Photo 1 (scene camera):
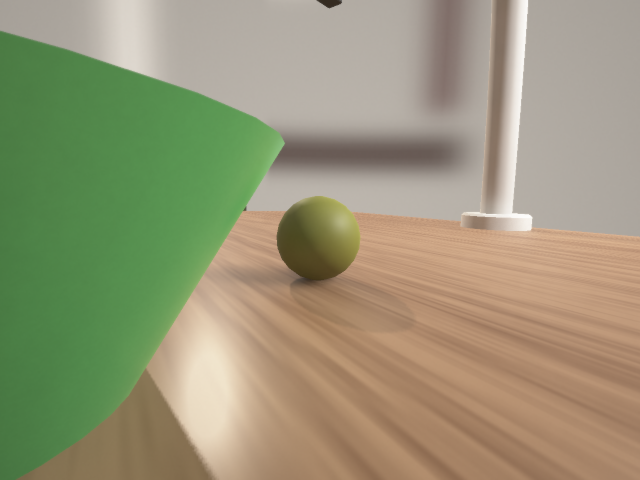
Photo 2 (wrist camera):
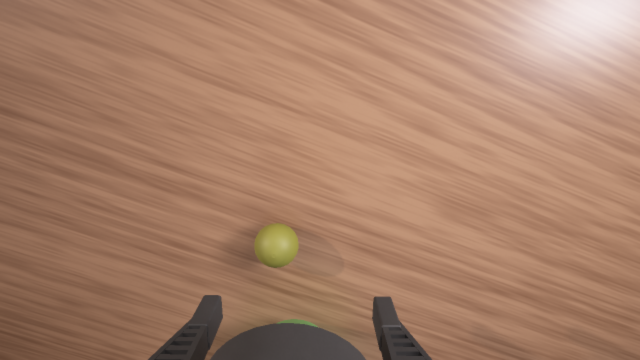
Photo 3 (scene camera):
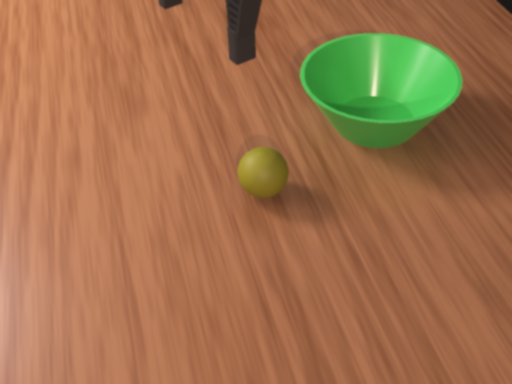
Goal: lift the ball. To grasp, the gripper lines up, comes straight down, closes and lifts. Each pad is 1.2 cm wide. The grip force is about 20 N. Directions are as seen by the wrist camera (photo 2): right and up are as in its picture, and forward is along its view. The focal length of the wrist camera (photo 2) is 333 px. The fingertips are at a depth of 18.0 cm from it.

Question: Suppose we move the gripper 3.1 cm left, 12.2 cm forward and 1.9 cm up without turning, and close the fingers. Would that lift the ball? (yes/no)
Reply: yes

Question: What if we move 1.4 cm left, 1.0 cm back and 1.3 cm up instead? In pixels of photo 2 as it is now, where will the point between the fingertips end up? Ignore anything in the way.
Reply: [268, 289]

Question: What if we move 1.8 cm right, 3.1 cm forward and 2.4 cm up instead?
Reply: [328, 251]

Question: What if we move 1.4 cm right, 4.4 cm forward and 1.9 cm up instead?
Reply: [322, 254]

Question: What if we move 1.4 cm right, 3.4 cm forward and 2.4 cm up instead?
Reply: [323, 250]
